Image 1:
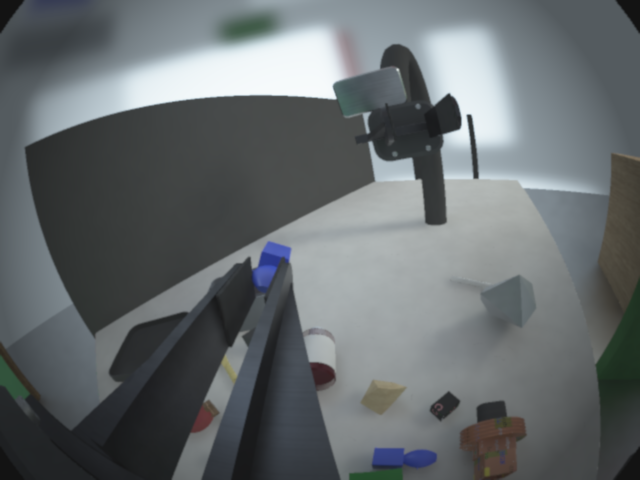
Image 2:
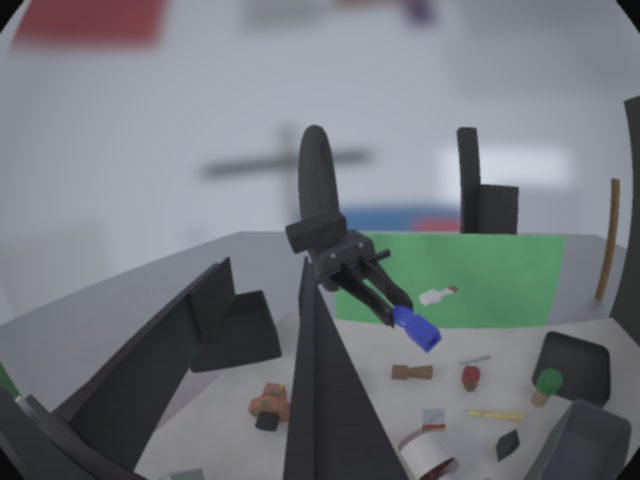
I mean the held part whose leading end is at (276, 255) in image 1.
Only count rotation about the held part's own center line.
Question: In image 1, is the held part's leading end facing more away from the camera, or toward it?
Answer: away

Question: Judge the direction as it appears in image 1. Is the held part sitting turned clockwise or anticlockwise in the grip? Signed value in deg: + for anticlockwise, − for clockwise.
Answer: -19
